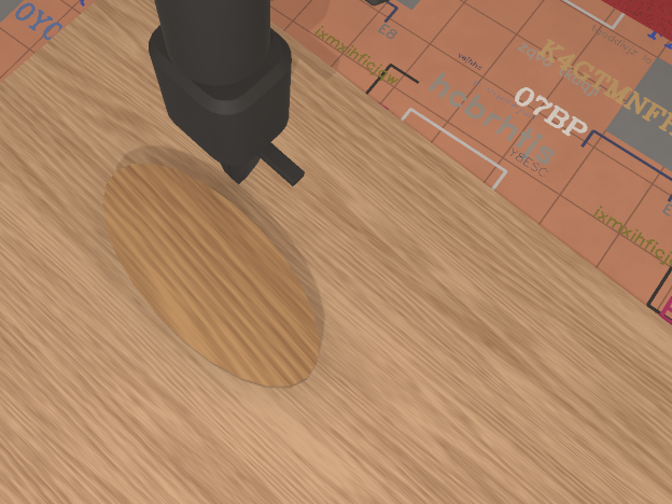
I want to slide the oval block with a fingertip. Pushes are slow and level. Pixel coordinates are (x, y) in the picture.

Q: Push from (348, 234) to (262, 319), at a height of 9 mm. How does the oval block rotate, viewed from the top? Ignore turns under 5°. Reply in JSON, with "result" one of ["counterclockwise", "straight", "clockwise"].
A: {"result": "clockwise"}
